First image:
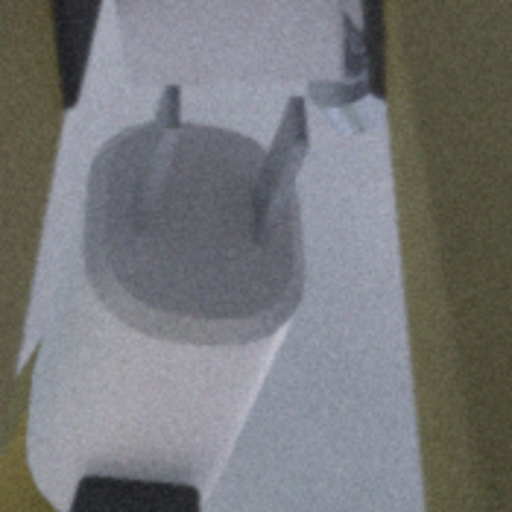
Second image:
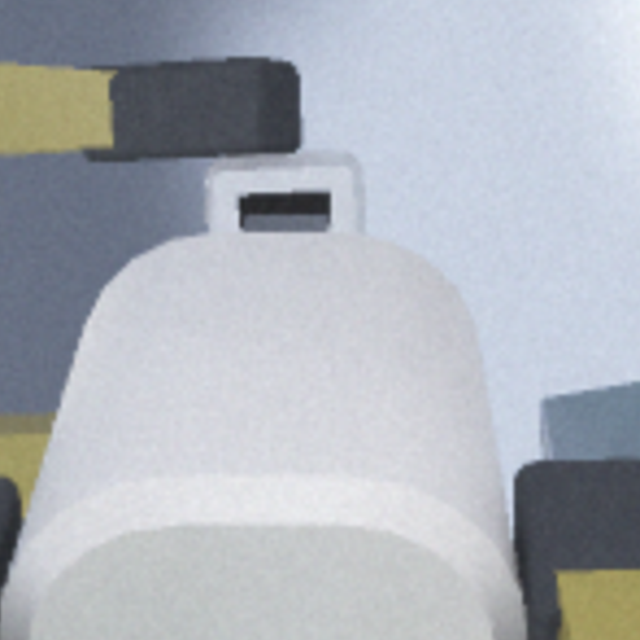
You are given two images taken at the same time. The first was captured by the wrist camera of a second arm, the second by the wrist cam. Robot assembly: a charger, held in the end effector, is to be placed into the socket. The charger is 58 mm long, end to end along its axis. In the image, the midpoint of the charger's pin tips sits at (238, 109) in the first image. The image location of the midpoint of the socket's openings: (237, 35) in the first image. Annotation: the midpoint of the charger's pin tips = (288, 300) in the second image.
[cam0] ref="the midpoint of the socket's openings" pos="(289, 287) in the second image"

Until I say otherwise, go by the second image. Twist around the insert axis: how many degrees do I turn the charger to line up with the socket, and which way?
3°, counterclockwise

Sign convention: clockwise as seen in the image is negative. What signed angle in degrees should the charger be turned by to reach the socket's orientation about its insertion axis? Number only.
3

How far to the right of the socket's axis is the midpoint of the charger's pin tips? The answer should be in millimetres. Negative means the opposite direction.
0

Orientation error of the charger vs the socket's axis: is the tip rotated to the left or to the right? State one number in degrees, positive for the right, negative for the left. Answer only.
1

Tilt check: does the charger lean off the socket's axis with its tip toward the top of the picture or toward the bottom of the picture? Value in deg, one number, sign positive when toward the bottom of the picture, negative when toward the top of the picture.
-17

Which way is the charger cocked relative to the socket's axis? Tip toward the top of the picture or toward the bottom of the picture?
Up

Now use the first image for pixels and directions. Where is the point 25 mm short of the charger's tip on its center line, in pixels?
(183, 260)

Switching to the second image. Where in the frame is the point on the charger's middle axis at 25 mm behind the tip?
(279, 431)

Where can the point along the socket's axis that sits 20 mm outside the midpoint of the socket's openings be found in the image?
(287, 301)

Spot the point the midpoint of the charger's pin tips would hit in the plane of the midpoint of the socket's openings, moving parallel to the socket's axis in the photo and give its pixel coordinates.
(289, 292)

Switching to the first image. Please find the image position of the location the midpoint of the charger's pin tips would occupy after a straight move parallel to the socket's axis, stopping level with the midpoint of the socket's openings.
(232, 35)
